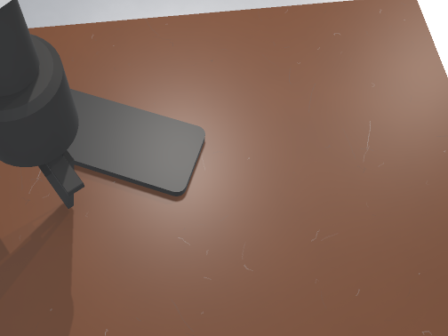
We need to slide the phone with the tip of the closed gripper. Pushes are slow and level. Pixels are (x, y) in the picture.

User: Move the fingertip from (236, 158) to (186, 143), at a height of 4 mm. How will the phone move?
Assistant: It slides along with almost no turn.
